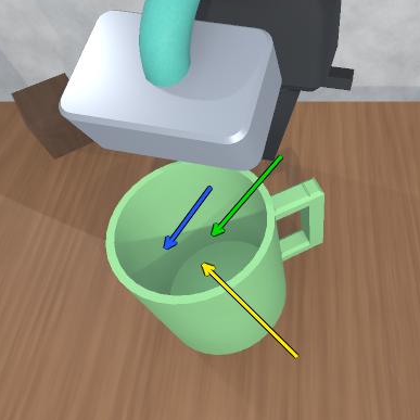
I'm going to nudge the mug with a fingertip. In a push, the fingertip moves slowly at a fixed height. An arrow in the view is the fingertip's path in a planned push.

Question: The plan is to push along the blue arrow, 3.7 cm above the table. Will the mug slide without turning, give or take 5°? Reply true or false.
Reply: false
